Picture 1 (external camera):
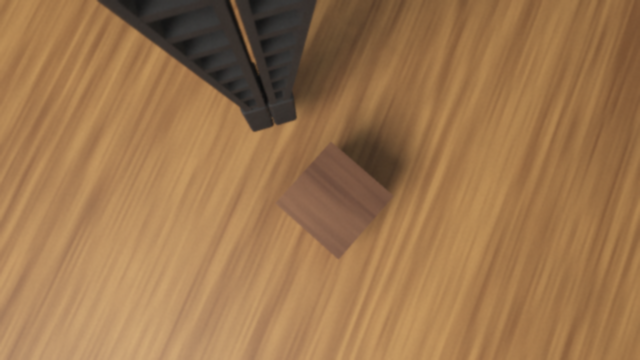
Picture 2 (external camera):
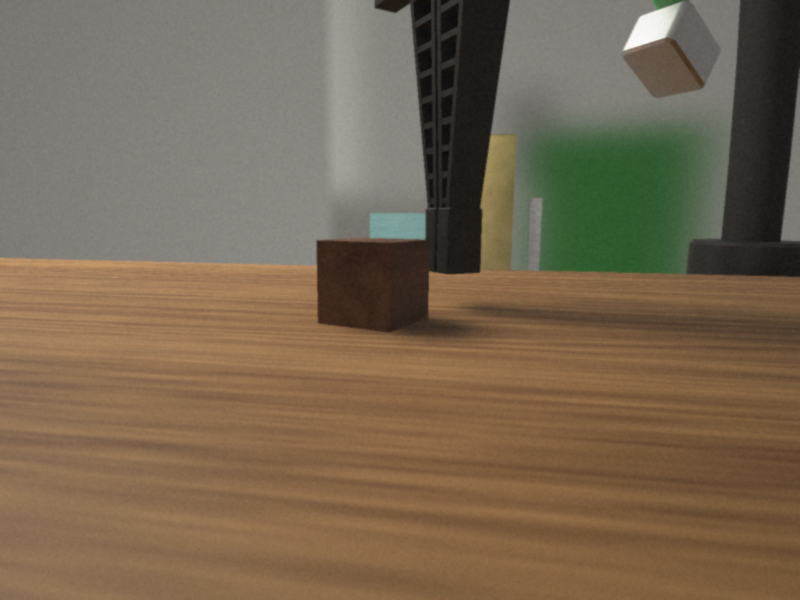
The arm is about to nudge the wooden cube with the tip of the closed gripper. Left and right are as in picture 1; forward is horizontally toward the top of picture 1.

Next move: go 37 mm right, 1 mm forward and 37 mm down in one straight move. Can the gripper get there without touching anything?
No
